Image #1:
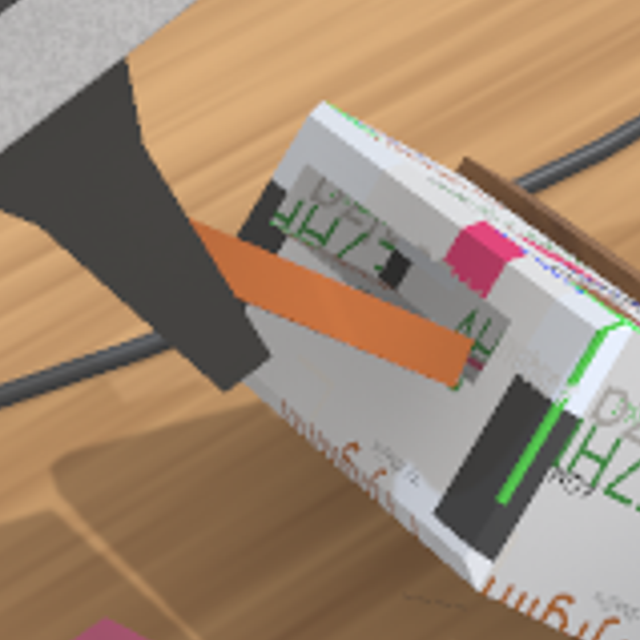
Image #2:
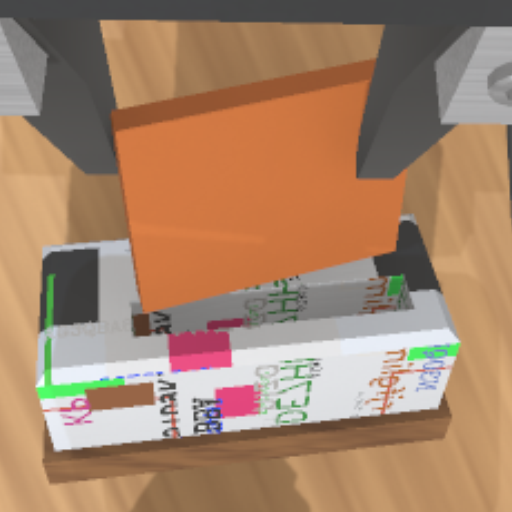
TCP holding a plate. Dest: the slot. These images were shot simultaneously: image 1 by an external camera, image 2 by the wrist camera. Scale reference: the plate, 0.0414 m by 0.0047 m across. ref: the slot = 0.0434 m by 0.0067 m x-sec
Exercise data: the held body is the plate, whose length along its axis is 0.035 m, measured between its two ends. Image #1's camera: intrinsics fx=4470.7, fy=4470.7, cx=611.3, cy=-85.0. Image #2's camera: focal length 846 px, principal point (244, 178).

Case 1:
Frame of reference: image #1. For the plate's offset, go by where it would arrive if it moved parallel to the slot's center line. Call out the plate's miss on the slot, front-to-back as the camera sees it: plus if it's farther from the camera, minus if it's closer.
+0.9 mm
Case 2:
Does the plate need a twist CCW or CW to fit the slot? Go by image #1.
It needs a 9.8° twist CW.
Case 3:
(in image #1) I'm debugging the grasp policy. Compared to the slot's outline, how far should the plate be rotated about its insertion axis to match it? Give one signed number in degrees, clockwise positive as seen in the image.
9.8°
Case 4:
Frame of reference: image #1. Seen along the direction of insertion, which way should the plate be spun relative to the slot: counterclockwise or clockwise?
It should be spun clockwise.
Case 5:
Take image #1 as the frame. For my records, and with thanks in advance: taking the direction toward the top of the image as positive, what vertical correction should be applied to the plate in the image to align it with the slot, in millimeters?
+5.7 mm
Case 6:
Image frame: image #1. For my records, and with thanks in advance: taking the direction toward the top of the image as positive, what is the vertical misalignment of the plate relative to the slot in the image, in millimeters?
-5.7 mm
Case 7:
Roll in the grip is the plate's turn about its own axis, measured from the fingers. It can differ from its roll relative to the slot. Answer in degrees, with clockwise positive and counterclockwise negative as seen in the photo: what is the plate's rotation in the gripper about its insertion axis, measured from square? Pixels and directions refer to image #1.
-17.6°
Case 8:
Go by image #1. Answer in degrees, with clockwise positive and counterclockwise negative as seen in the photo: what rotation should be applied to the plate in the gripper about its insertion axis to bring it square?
+17.6°
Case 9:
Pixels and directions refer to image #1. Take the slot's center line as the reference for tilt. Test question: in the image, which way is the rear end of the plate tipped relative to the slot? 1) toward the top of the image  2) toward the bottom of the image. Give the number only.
2
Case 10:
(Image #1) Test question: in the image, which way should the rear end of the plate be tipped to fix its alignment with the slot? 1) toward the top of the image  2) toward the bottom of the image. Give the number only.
1
